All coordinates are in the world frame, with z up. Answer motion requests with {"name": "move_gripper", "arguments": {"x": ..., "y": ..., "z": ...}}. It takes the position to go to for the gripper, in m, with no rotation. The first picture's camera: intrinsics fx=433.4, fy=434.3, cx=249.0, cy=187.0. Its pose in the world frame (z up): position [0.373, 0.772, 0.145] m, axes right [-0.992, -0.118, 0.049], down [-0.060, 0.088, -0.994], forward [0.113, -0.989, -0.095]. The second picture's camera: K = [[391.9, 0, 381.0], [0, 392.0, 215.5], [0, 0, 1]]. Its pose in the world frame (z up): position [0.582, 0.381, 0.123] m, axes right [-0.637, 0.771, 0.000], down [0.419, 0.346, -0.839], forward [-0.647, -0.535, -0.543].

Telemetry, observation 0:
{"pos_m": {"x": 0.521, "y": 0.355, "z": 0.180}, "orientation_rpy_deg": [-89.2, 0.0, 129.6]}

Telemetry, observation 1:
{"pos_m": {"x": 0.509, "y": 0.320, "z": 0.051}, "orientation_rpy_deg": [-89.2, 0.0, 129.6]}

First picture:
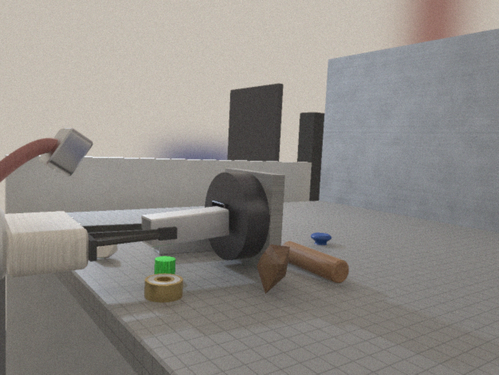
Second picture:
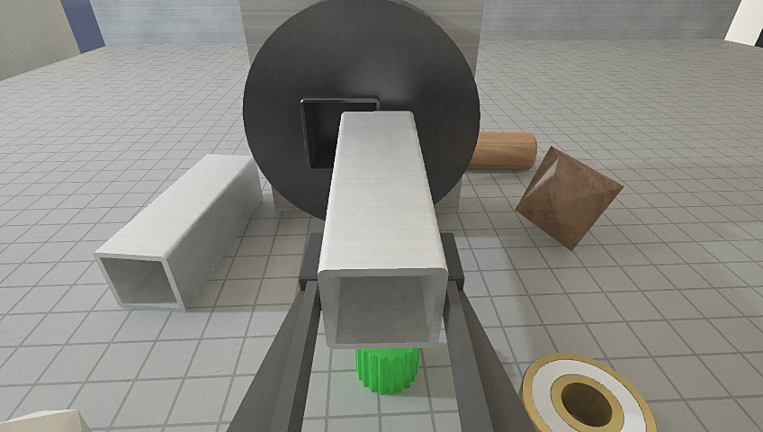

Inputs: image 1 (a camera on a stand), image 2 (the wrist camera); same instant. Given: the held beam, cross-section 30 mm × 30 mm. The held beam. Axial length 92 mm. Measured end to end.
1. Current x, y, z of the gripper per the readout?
{"x": 0.509, "y": 0.320, "z": 0.051}
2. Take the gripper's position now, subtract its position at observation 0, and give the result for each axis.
{"x": -0.012, "y": -0.035, "z": -0.129}
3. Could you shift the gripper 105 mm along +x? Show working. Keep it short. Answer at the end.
Now at {"x": 0.509, "y": 0.320, "z": 0.051}
Move by {"x": 0.105, "y": 0.000, "z": 0.000}
x: 0.509 + 0.105 = 0.614
y: 0.320 + 0.000 = 0.320
z: 0.051 + 0.000 = 0.051
=> {"name": "move_gripper", "arguments": {"x": 0.614, "y": 0.320, "z": 0.051}}
